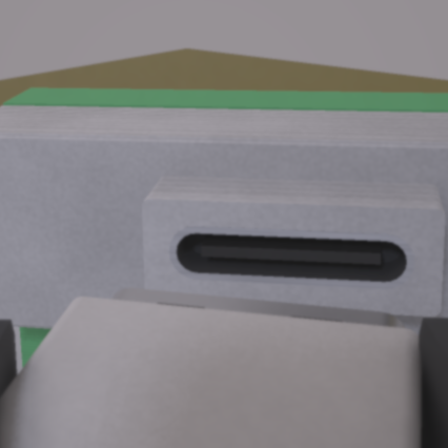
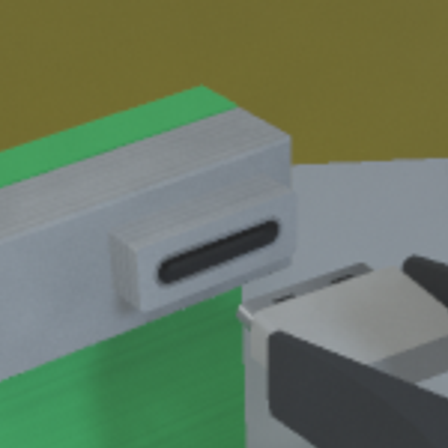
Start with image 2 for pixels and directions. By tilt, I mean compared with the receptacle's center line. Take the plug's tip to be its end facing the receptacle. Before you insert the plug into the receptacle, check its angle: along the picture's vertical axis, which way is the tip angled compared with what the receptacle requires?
Up

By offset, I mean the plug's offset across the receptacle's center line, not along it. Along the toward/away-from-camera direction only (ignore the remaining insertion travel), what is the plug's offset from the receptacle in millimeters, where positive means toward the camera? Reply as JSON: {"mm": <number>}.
{"mm": 4.6}

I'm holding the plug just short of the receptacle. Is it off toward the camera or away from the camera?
It's off toward the camera.

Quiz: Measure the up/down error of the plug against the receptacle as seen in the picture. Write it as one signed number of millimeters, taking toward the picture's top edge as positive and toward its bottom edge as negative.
+2.6 mm
